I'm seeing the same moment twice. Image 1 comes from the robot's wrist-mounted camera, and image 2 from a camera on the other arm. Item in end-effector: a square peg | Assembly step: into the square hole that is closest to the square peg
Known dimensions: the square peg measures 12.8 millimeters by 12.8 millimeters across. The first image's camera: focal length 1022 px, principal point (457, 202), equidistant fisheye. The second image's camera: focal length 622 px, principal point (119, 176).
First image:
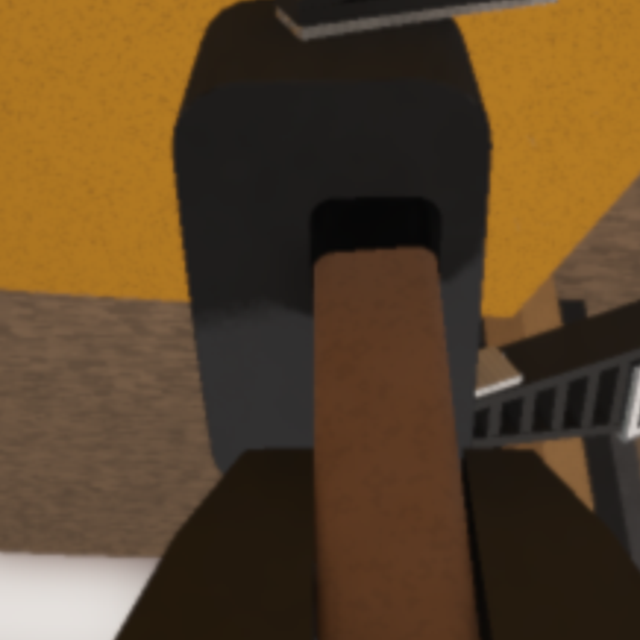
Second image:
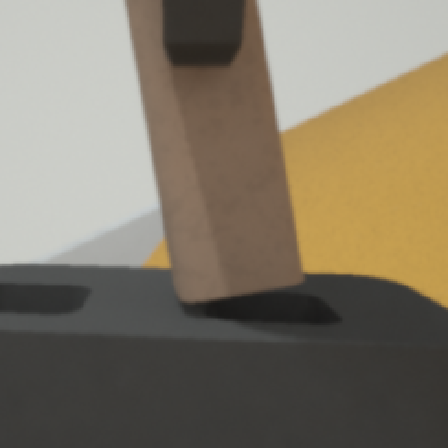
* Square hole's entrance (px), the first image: (375, 253)
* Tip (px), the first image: (378, 293)
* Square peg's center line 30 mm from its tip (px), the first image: (392, 540)
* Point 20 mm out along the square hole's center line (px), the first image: (384, 375)
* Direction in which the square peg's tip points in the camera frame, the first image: [-0.09, -0.67, 0.74]
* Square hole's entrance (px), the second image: (264, 305)
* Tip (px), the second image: (234, 281)
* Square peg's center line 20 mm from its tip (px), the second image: (203, 99)
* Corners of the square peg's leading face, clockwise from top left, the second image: (171, 280), (278, 261), (310, 282), (181, 304)
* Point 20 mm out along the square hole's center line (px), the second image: (269, 120)
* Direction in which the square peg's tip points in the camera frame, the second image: [0.17, 0.99, 0.02]
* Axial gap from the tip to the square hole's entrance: 2.6 mm
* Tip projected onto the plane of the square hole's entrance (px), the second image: (233, 304)
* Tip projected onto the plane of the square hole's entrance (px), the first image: (377, 279)

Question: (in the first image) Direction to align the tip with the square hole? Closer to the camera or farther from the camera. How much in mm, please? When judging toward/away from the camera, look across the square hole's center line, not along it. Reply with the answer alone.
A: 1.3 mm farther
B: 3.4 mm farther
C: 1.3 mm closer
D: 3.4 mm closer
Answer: D

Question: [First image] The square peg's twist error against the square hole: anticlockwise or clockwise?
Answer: The twist error is anticlockwise.

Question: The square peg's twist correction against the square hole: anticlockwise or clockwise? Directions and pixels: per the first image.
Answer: The twist correction is clockwise.

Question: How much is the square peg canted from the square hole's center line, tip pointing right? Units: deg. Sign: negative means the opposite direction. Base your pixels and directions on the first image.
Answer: 1

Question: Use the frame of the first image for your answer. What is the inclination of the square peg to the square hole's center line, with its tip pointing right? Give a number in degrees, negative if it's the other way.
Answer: 1

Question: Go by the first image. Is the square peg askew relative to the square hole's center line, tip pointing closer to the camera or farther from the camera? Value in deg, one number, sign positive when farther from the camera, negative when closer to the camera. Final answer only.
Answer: -11

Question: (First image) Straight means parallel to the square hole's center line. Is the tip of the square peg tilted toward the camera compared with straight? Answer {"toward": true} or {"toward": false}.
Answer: {"toward": true}

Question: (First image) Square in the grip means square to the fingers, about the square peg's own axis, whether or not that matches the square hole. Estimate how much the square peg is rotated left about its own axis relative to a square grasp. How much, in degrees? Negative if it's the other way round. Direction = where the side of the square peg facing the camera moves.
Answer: 6
